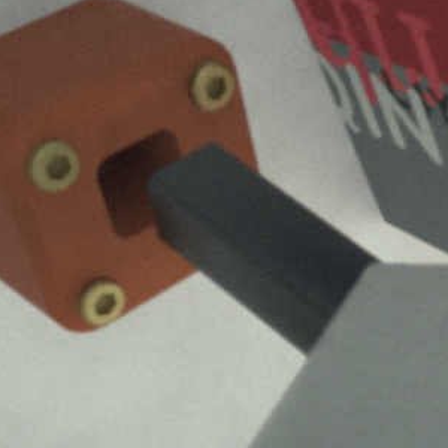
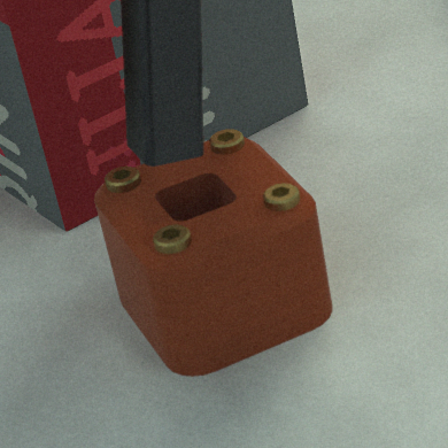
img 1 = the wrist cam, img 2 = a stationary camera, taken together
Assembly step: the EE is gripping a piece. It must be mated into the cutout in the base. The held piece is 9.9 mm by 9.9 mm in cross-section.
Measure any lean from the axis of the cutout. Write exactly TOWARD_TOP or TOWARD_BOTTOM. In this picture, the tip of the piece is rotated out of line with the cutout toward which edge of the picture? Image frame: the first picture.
TOWARD_TOP
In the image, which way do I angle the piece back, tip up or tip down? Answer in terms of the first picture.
Tip down
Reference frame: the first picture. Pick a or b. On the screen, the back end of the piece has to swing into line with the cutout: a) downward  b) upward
b
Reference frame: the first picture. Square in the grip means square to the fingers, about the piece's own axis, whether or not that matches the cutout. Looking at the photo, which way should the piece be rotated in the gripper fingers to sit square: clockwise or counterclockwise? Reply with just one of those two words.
clockwise
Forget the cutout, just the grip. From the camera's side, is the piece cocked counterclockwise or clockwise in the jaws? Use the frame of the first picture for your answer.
counterclockwise
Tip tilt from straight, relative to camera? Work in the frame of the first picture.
8° toward the camera.
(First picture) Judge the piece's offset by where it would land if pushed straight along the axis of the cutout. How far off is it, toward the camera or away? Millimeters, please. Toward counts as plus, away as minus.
+3 mm
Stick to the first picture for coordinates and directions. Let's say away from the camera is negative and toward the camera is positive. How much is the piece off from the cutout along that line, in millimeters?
+3 mm
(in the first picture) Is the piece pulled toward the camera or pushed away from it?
pulled
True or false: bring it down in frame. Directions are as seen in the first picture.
True
